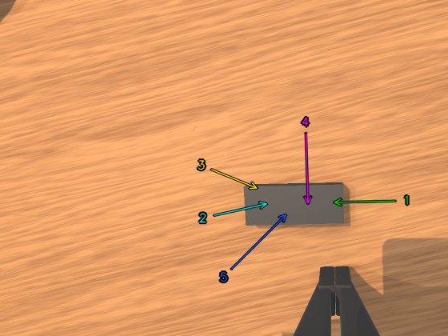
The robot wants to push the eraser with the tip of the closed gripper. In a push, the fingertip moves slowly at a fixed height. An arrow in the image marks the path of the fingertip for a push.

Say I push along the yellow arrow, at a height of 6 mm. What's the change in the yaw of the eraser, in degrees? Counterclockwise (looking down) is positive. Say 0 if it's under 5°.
0
